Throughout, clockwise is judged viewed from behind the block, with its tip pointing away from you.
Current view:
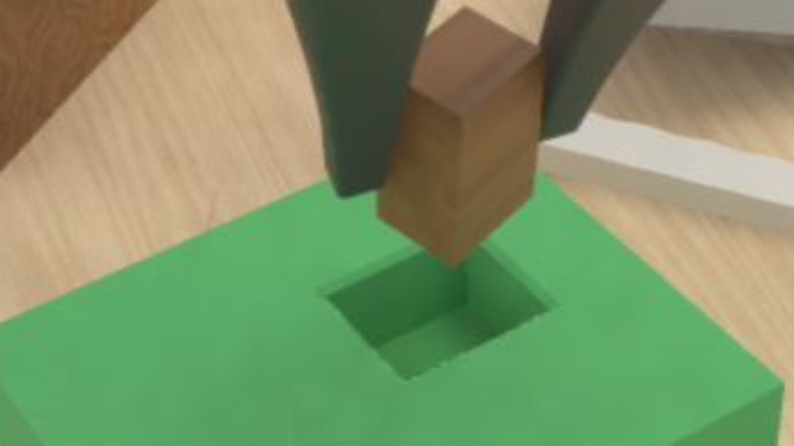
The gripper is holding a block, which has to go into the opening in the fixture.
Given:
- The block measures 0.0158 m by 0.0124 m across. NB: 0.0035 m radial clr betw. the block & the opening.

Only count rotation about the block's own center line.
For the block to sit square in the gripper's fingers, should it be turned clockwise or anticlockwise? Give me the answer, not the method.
Clockwise
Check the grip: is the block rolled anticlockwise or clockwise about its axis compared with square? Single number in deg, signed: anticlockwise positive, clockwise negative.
+28
